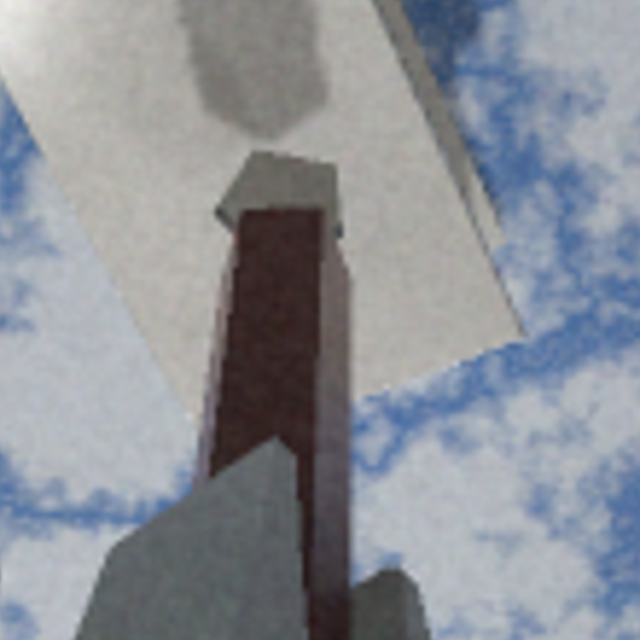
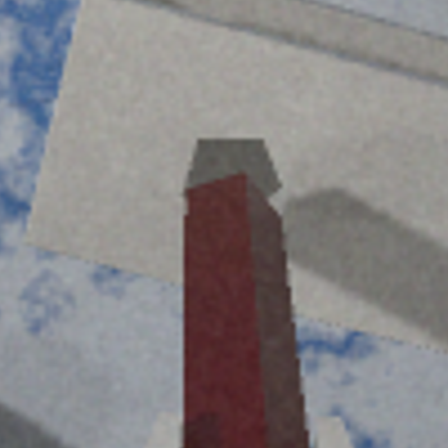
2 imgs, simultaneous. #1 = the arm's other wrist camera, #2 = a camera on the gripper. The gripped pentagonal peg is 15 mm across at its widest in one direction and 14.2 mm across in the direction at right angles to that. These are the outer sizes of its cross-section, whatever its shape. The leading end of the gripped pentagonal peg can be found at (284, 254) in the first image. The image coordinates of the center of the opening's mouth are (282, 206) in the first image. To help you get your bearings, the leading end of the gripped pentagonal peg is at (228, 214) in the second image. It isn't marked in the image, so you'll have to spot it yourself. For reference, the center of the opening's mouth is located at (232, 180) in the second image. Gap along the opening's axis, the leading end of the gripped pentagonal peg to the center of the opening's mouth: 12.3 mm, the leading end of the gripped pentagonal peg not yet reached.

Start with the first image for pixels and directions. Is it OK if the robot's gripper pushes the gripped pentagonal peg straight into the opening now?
Not yet. Swing the gripped pentagonal peg's back end 4° to the far side, pivoting on its tip. Roll it 15° clockwise, as seen from its back end. Then slide it straight in.
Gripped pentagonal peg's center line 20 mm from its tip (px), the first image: (279, 333)
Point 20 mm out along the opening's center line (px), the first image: (281, 288)
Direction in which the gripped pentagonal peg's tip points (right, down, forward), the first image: [0.03, -0.38, 0.92]
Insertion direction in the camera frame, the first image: [0.00, -0.44, 0.90]
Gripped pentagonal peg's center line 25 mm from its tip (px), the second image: (232, 295)
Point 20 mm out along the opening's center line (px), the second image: (226, 234)
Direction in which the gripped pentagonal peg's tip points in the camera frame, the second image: [-0.05, -0.41, 0.91]
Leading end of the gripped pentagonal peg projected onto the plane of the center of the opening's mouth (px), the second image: (231, 181)
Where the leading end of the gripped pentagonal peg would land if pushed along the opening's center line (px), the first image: (285, 206)
